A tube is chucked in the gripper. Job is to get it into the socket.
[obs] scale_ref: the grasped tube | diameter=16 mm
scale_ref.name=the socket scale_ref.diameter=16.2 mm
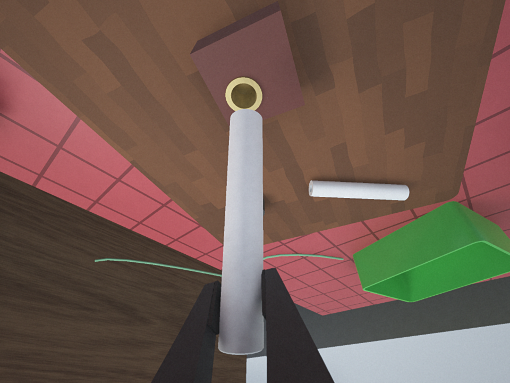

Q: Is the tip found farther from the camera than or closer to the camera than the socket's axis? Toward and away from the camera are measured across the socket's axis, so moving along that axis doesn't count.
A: Closer
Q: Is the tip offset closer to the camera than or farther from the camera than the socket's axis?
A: Closer
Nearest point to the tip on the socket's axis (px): [241, 130]
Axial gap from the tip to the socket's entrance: 38.5 mm
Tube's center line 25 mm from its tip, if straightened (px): [244, 151]
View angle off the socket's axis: 25°
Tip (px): [246, 120]
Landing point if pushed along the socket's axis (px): [248, 86]
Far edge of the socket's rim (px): [243, 108]
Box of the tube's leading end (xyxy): [230, 109, 262, 129]
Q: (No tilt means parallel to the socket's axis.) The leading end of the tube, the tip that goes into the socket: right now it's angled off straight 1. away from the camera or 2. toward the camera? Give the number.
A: 2
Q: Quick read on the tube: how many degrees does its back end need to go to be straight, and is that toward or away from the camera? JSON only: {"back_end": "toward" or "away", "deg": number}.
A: {"back_end": "toward", "deg": 22}
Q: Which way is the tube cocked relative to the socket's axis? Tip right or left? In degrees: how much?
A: 2° left
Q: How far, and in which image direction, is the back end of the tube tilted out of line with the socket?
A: 2° to the right
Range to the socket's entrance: 15.9 cm
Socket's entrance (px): [243, 96]
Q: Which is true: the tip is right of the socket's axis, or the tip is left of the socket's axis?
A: Right
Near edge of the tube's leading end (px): [247, 109]
